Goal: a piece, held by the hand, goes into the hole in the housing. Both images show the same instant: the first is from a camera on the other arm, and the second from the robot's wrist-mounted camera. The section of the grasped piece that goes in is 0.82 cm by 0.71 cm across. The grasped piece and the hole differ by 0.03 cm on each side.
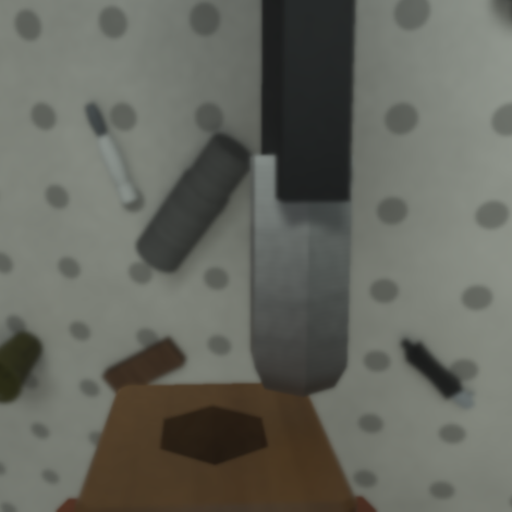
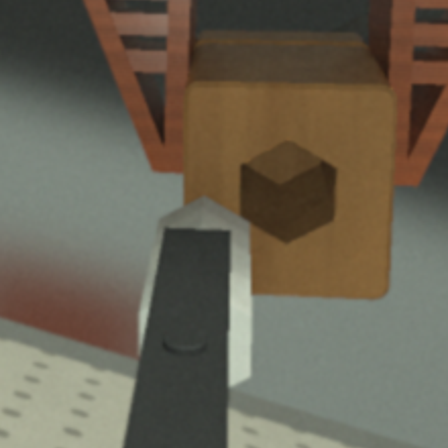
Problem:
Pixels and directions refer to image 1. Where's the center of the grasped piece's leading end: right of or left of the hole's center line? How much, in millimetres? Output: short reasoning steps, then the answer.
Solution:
Tip at (296, 380), hole at (213, 431)
Gap along the axis ≈ 2.7 mm
Pushed straight in, it lands at (295, 412)
Its miss has a component of 82.1 px right
Scale that way ≈ 12.89 px/mm
Offset = 82.1 / 12.89 = 6.4 mm
Final answer: Right, 6.4 mm

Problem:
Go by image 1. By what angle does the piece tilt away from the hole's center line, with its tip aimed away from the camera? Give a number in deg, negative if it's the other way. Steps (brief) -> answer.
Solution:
Tip at (296, 380)
20 mm back along its center line: (299, 124)
If it were straight, that would be at (299, 124)
The difference has a component of 0.0 px away from the camera
At about 1.31 px/mm, that's 0.0 / 1.31 = 0.0 mm
Its tail end leans asin(0.0 / 20) = 0° that way
Final answer: 0

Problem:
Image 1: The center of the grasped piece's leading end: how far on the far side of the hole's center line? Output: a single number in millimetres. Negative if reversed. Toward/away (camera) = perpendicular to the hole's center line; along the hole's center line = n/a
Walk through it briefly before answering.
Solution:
Image 1: tip at (296, 380), hole at (213, 431)
Image 2: tip at (204, 235), hole at (287, 193)
Let g be the gap along the axis, d the offset away from image 1's camera, and s the offset to the right in image 1
s ≈ 6.4 mm
In image 1 it looks 3.8 mm out along the axis: 0.88 g + 0.47 d - 0.04 s = 3.8
In image 2 it looks 2.6 mm out along the axis: 0.34 g + 0.91 d - 0.23 s = 2.6
Solving: g = 2.8 mm, d = 3.4 mm
Final answer: 3.4

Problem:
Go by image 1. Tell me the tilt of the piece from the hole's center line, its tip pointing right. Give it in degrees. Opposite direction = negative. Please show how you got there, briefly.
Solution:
Tip at (296, 380)
20 mm back along its center line: (299, 124)
If it were straight, that would be at (299, 124)
The difference has a component of 0.0 px right
At about 13.59 px/mm, that's 0.0 / 13.59 = 0.0 mm
Its tail end leans asin(0.0 / 20) = 0° that way
Final answer: 0
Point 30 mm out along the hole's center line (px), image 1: (209, 12)
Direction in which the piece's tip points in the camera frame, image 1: [0.01, 0.99, 0.15]
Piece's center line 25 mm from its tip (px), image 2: (189, 407)
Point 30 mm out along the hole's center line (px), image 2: (313, 389)
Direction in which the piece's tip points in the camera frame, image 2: [0.10, -0.17, 0.98]
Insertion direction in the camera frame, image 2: [0.10, -0.17, 0.98]
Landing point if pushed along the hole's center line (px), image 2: (205, 223)

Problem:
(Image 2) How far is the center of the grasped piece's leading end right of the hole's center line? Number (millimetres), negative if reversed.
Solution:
-6.8

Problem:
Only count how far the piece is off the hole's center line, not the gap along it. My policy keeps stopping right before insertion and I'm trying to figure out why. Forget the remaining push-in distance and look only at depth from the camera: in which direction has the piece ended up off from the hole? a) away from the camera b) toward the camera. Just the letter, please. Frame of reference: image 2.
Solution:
a
